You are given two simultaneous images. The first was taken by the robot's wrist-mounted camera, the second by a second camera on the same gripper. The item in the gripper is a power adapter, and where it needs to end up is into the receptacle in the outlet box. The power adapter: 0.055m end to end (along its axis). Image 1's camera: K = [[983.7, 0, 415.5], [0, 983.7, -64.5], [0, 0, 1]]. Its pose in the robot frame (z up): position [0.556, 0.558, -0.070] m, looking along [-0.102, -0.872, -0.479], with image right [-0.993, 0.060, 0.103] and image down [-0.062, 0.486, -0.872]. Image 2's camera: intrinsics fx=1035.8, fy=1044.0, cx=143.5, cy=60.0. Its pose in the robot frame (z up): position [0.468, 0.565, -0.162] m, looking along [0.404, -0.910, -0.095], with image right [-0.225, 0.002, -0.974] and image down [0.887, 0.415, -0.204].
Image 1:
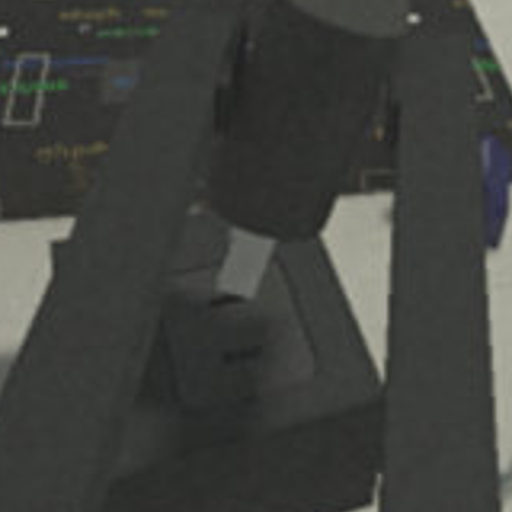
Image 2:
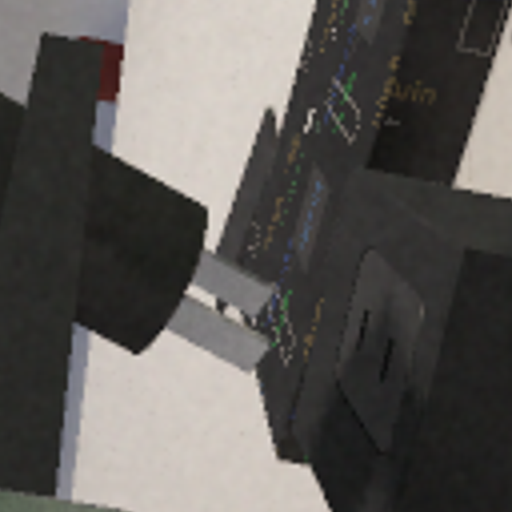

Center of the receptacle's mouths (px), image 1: (234, 326)
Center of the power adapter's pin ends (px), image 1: (239, 266)
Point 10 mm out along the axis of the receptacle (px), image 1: (234, 288)
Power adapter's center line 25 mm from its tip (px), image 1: (285, 147)
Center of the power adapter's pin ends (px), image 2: (264, 329)
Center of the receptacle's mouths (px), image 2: (374, 343)
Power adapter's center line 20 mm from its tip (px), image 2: (150, 267)
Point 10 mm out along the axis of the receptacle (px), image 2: (313, 332)
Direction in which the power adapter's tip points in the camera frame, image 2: [0.87, 0.49, 0.07]
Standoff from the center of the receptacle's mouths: 18.7 mm
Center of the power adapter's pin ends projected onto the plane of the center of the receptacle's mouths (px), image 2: (380, 351)
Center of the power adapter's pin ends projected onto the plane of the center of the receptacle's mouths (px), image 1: (238, 340)

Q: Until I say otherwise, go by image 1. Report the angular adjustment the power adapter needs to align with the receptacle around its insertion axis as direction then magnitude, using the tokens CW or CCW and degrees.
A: CCW 23

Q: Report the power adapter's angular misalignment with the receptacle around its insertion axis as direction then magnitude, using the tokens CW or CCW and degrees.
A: CW 23

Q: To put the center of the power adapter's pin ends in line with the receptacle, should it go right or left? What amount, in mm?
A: 0.8 mm left

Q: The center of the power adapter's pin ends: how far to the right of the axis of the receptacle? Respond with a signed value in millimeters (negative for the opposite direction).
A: 0.8

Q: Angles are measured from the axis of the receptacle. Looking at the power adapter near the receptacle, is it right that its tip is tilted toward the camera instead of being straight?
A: Yes

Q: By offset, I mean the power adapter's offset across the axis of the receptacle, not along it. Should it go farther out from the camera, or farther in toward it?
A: Farther out from the camera, 3.1 mm.

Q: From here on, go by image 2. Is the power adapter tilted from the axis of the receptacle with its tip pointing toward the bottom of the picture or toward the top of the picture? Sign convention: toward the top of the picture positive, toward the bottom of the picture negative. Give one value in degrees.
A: -17

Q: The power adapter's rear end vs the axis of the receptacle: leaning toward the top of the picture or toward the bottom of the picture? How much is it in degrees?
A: 17° up
